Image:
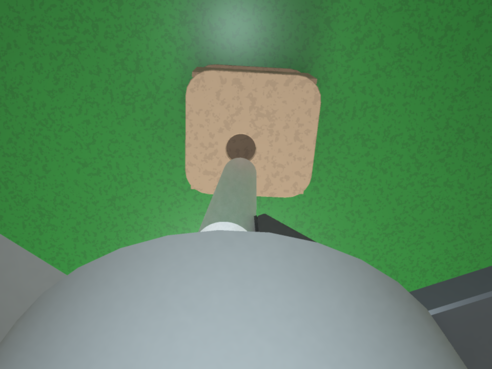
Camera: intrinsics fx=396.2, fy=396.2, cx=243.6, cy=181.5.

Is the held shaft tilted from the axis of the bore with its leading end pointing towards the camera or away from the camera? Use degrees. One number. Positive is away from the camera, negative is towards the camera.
8

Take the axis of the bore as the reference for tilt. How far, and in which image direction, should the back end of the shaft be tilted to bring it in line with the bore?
3° to the right

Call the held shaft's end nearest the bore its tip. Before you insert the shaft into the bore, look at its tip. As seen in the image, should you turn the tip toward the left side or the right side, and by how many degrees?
The left side, 3 degrees
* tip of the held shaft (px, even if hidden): (239, 173)
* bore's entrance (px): (240, 148)
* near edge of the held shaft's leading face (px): (239, 160)
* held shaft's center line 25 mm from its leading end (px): (237, 185)
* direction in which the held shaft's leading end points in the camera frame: [0.03, -0.24, 0.97]
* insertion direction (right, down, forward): [-0.02, -0.36, 0.93]
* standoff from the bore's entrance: 0.0449 m
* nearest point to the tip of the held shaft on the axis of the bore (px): (242, 173)
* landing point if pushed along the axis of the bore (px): (239, 149)
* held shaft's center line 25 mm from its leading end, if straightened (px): (240, 191)
